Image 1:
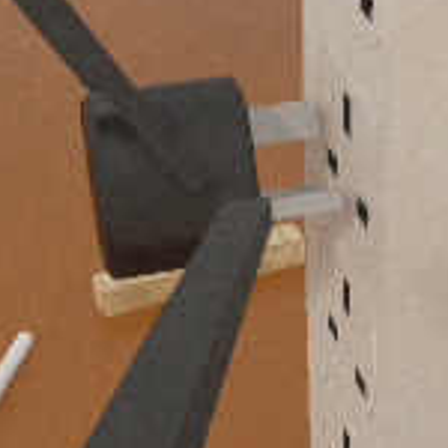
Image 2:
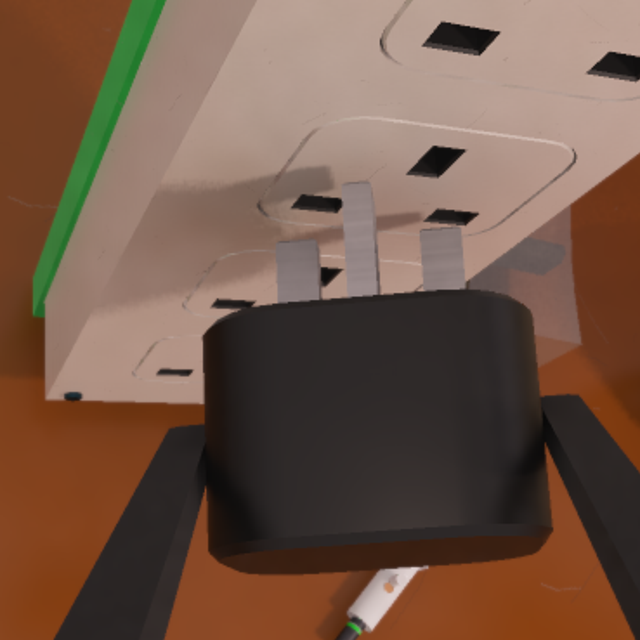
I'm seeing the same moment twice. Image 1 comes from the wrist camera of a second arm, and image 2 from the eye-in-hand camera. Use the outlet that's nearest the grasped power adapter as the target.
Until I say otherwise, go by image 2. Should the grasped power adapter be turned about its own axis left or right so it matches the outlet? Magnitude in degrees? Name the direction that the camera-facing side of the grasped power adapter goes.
27° right

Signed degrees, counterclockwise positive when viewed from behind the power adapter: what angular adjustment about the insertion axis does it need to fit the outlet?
-27
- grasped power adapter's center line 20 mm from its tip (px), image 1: (232, 165)
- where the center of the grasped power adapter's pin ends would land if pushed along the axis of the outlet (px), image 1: (338, 149)
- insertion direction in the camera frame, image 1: [0.92, -0.14, 0.35]
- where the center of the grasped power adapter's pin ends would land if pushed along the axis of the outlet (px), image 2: (361, 191)
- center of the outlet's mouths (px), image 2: (413, 184)
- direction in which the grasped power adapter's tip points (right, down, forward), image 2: [-0.06, -0.97, 0.22]

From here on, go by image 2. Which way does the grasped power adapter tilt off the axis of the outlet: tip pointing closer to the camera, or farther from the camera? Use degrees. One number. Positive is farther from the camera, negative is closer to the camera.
0

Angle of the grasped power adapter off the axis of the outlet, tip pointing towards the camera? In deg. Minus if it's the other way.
0
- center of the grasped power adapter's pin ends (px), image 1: (323, 151)
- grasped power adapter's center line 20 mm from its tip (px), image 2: (371, 345)
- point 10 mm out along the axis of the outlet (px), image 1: (301, 154)
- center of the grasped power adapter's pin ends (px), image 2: (363, 213)
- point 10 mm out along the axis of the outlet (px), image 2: (418, 249)

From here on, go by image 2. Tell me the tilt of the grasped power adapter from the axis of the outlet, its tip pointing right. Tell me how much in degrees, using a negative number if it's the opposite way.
1
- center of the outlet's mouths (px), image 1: (347, 147)

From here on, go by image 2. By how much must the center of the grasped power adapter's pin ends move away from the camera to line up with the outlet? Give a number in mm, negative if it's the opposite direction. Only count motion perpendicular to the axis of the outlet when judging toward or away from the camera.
-1
